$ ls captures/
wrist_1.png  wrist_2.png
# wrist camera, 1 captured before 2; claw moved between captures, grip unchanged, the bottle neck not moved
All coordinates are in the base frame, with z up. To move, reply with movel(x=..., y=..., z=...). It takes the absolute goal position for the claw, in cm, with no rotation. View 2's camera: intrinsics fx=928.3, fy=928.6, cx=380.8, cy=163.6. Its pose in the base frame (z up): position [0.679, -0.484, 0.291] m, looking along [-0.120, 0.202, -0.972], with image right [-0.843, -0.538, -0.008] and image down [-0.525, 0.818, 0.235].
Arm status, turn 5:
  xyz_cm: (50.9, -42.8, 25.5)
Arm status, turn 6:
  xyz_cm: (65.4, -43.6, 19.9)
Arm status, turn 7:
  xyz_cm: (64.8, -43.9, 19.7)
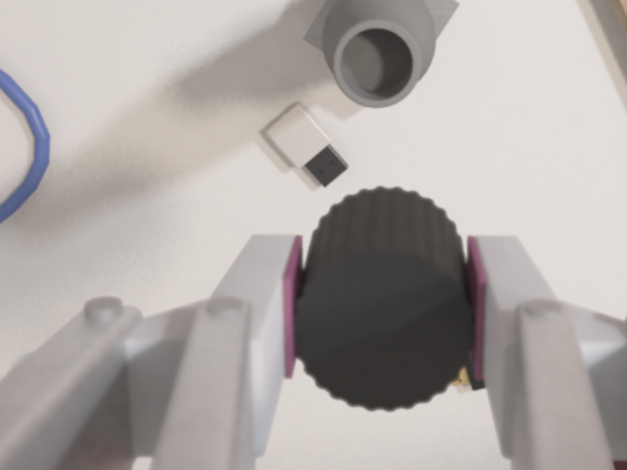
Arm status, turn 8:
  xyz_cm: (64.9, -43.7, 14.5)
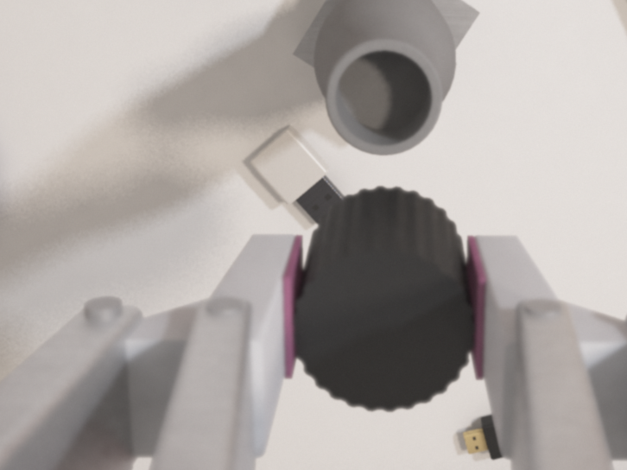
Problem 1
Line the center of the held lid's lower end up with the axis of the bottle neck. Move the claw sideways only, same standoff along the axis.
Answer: movel(x=66.4, y=-46.0, z=14.5)
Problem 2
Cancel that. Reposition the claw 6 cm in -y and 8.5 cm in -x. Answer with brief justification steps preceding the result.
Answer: Now at (64.9, -43.7, 14.5)
Move by (-8.5, -6.0, 0.0)
x: 64.9 - 8.5 = 56.4
y: -43.7 - 6.0 = -49.7
z: 14.5 + 0.0 = 14.5
=> movel(x=56.4, y=-49.7, z=14.5)
